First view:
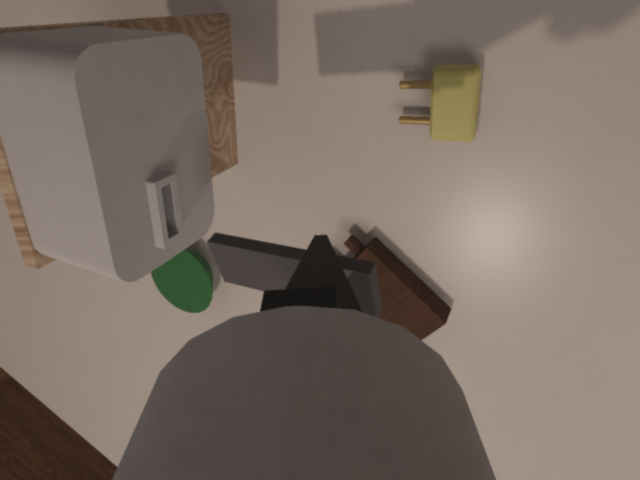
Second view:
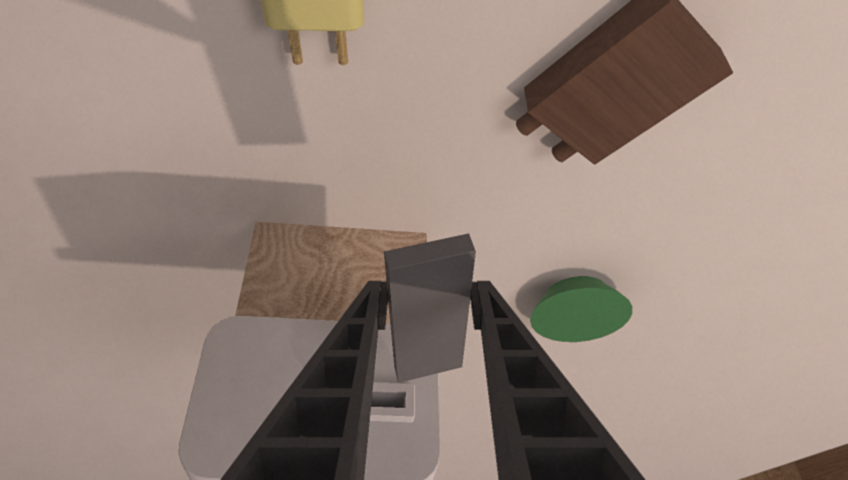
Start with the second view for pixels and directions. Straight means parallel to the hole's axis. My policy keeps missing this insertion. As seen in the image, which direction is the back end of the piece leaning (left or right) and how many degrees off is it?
Left, 6 degrees
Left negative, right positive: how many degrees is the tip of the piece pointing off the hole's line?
6°
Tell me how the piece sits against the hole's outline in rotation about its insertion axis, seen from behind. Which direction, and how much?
Counterclockwise, 15 degrees
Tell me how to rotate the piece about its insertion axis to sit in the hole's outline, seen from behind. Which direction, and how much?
Clockwise, 15 degrees
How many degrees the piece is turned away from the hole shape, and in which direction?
15° counterclockwise
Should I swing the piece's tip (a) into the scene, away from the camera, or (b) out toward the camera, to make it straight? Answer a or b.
b
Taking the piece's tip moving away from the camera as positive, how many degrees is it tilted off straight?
4°
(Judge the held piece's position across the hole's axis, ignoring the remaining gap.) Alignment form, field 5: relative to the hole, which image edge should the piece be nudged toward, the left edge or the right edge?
Left edge
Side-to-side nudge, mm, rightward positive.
-17.8 mm
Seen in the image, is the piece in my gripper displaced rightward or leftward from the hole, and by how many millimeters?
Rightward, 17.8 mm
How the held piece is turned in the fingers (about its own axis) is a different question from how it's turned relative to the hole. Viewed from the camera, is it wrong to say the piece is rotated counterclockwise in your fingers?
No
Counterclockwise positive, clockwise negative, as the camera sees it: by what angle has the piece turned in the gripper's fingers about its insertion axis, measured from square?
15°
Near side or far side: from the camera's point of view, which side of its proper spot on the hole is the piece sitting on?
Far side
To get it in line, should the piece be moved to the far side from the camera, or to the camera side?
To the camera side, 4.8 mm.
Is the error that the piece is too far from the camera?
Yes
